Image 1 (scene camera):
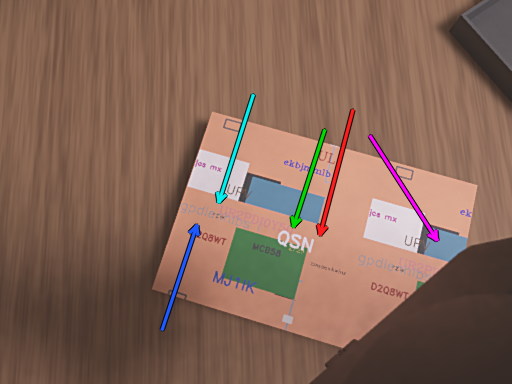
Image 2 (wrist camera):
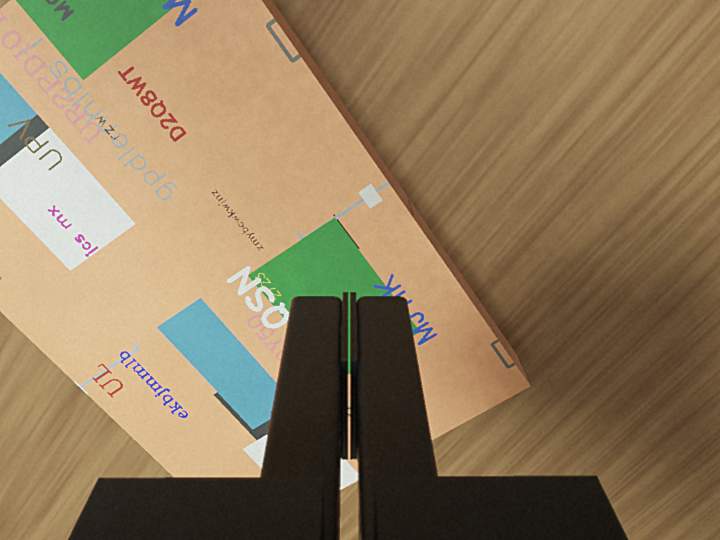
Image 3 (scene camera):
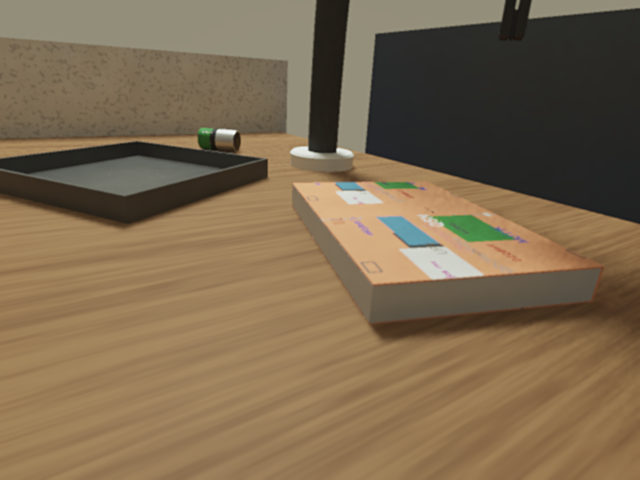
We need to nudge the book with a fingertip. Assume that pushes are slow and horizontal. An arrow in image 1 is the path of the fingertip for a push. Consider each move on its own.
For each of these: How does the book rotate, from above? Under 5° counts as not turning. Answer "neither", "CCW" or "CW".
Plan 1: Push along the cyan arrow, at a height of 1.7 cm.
CCW
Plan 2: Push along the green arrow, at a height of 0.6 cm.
CCW
